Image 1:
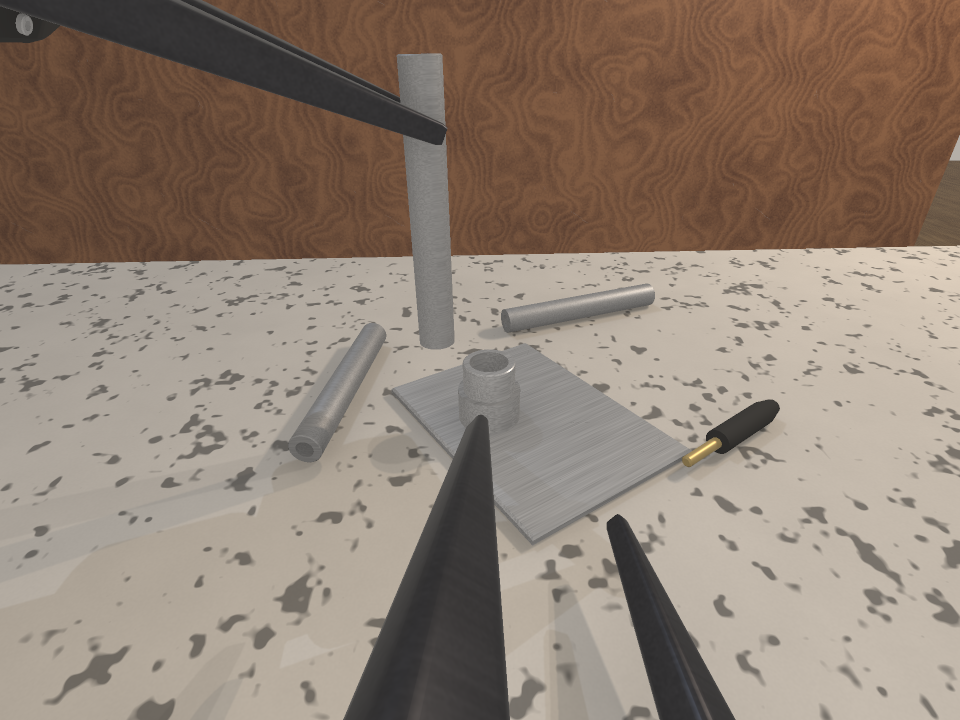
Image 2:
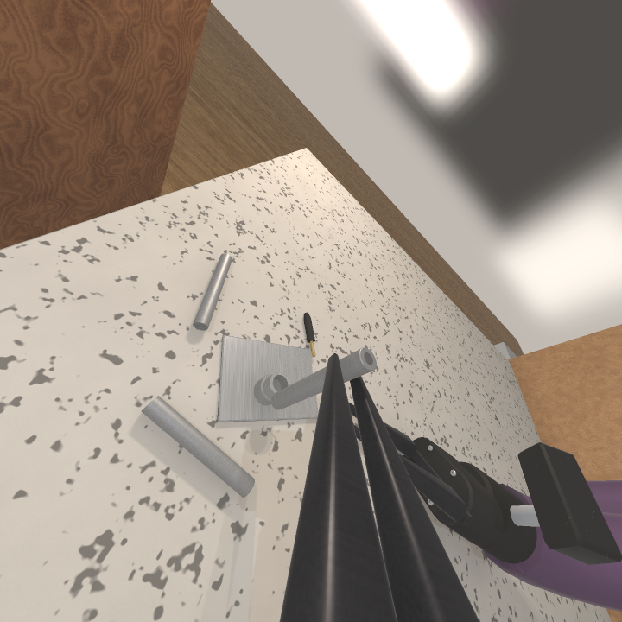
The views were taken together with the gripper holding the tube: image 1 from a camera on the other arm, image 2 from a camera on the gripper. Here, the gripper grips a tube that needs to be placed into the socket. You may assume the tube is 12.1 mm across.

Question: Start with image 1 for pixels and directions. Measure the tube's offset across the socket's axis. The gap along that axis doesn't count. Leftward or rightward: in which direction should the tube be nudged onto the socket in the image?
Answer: Rightward
